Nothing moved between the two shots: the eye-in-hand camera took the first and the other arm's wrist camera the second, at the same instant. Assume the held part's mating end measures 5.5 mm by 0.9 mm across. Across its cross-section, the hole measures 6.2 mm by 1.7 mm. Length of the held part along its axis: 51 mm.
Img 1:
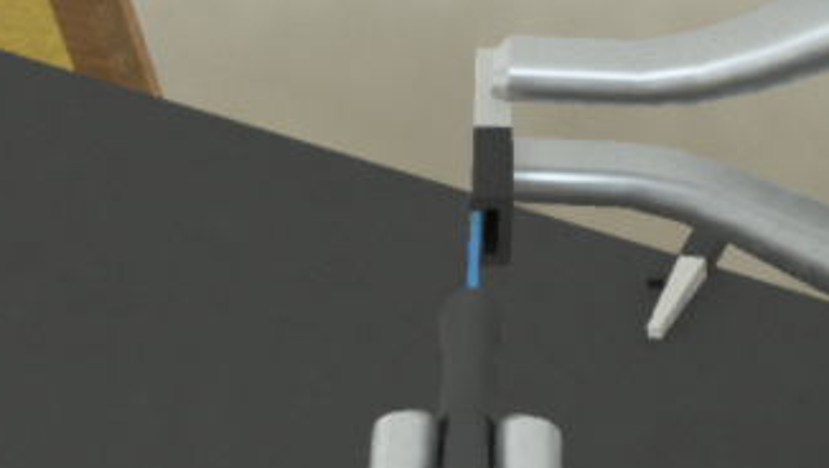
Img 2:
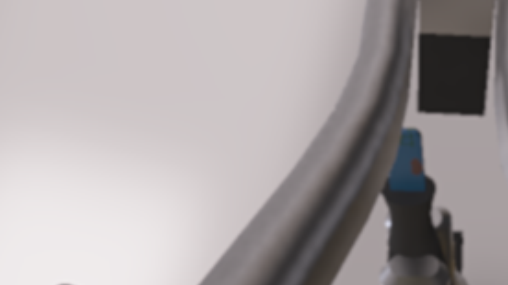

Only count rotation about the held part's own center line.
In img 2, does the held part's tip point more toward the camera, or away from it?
Toward
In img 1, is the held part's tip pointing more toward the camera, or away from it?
Away
